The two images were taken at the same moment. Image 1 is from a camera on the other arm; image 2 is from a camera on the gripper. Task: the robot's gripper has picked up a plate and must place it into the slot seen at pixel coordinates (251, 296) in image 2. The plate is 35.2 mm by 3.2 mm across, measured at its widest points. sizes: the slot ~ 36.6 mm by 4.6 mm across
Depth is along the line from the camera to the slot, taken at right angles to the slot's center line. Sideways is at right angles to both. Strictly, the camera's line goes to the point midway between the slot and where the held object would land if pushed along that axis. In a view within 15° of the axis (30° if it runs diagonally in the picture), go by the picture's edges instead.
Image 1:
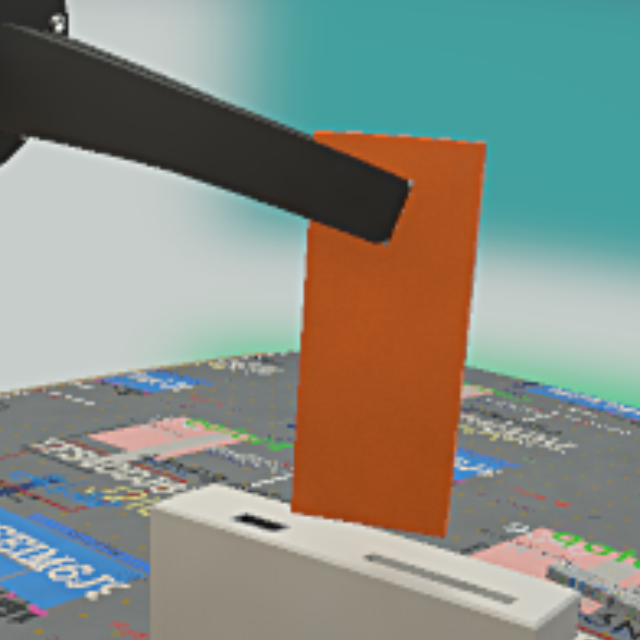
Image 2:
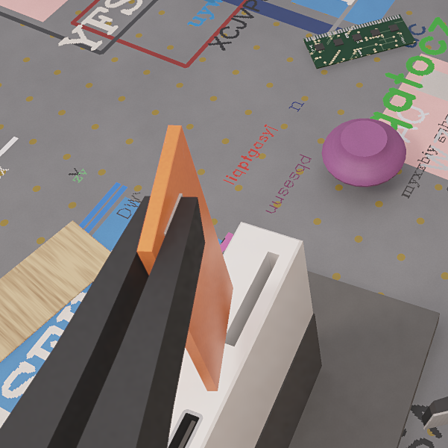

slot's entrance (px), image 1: [438, 577]
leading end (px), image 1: [368, 523]
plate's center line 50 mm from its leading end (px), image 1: [386, 298]
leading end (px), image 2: [221, 337]
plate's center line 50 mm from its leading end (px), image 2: [190, 259]
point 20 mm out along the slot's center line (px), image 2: [243, 268]
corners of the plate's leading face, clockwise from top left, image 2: [223, 287], [233, 288], [217, 391], [207, 391]
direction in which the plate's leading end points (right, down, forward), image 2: [-0.01, 0.60, 0.80]
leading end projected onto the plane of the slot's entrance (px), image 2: [224, 346]
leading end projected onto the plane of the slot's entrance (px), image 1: [365, 553]
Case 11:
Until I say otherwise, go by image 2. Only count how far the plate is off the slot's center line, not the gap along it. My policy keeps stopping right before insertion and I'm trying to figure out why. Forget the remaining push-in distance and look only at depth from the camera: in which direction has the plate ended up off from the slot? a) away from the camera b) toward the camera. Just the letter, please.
b
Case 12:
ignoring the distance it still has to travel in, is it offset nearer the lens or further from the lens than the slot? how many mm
nearer the lens, 13.7 mm
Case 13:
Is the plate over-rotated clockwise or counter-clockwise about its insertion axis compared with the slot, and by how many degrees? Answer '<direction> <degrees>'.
counter-clockwise 18
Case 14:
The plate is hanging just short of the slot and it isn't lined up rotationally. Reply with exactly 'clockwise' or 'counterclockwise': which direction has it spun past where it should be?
counterclockwise
